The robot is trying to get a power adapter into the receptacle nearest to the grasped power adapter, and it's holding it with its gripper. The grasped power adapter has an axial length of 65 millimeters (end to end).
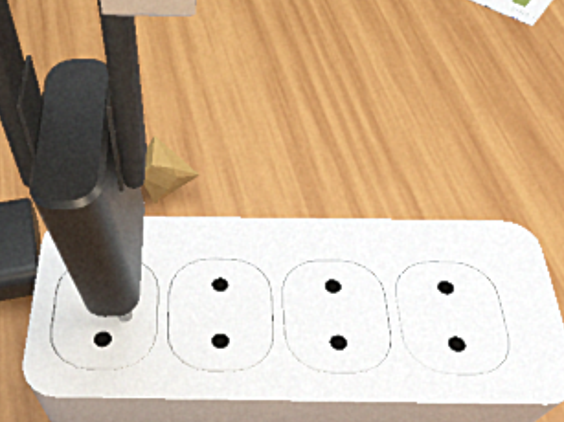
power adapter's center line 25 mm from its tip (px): [110, 238]
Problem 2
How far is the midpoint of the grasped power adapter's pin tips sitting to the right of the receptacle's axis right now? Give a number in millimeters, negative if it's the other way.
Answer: 8
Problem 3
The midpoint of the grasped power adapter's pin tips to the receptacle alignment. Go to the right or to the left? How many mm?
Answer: 8 mm left
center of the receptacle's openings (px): [105, 310]
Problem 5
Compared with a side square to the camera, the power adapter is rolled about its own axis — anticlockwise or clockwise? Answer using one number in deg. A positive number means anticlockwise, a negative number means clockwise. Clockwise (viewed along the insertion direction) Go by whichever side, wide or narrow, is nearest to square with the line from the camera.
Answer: -19.8
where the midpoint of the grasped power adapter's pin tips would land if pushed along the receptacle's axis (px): [127, 290]
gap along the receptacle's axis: 2 mm
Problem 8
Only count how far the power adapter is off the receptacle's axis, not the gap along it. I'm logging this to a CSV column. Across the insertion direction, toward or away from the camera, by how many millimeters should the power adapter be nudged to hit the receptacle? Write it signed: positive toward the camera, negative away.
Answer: 5
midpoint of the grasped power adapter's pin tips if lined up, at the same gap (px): [104, 307]
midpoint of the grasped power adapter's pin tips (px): [127, 287]
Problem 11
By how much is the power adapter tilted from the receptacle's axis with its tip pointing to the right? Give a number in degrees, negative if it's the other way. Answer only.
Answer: 4.8
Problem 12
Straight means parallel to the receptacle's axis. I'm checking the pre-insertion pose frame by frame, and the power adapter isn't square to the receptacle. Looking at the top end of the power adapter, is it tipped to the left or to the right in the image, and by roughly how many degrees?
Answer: To the left, about 4.8°
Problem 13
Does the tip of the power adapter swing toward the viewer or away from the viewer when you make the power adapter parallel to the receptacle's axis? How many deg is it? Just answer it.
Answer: 2.4 deg toward
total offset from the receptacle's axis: 9 mm
